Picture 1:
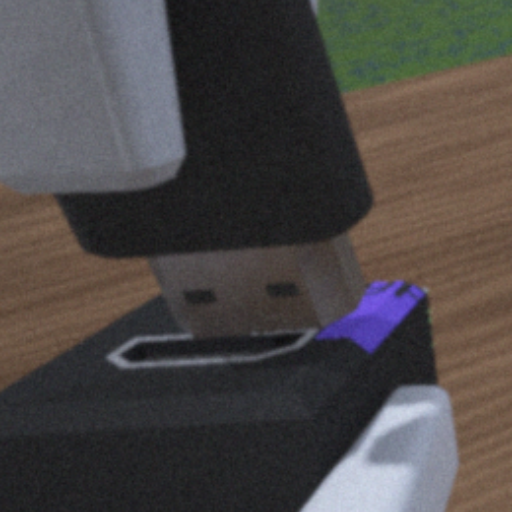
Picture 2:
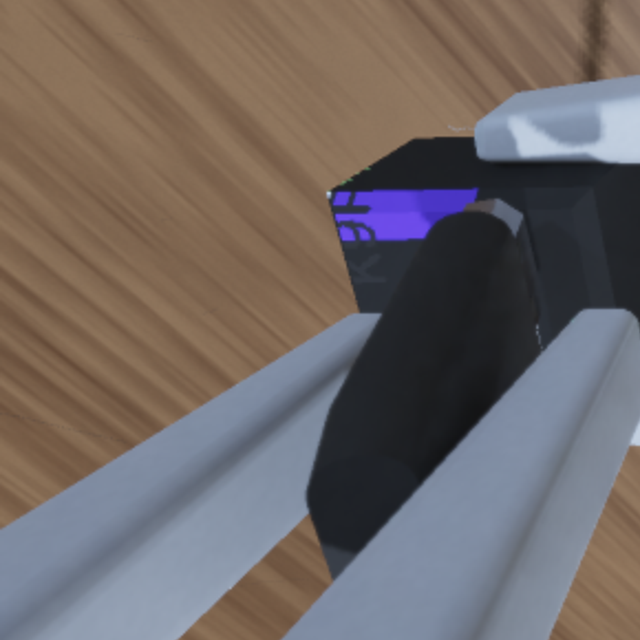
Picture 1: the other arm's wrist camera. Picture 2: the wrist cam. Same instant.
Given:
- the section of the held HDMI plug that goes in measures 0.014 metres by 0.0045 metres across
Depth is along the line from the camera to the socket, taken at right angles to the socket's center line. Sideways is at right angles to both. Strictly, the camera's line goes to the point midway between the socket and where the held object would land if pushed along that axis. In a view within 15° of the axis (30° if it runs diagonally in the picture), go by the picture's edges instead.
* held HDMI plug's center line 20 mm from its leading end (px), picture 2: [461, 384]
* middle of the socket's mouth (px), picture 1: [209, 348]
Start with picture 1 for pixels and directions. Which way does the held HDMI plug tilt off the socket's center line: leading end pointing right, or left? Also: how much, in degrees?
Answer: 10.5 degrees right
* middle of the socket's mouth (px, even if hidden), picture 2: [502, 309]
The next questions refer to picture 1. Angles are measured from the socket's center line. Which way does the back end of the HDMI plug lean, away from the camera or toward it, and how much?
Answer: Toward the camera, 15.1 degrees.
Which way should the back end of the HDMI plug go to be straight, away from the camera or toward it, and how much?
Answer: Away from the camera, 15.1 degrees.
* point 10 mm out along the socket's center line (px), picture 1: [191, 236]
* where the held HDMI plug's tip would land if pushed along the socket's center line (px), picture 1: [278, 365]
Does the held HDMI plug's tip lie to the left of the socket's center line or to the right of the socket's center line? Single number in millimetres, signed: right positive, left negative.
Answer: 4.6
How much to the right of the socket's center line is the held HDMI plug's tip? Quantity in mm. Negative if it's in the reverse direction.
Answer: 4.6
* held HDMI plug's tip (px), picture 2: [509, 262]
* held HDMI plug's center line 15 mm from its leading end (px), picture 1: [206, 159]
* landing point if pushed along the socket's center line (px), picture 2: [531, 241]
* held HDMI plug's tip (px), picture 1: [271, 316]
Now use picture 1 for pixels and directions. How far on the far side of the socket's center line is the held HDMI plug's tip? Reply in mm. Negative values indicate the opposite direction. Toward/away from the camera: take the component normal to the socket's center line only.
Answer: -7.7
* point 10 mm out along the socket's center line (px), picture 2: [445, 366]
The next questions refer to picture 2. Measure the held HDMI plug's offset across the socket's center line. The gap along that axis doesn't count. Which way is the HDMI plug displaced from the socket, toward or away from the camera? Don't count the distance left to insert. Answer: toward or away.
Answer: toward
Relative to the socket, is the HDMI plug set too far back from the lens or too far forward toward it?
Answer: Too far forward toward the lens, 8.5 mm.
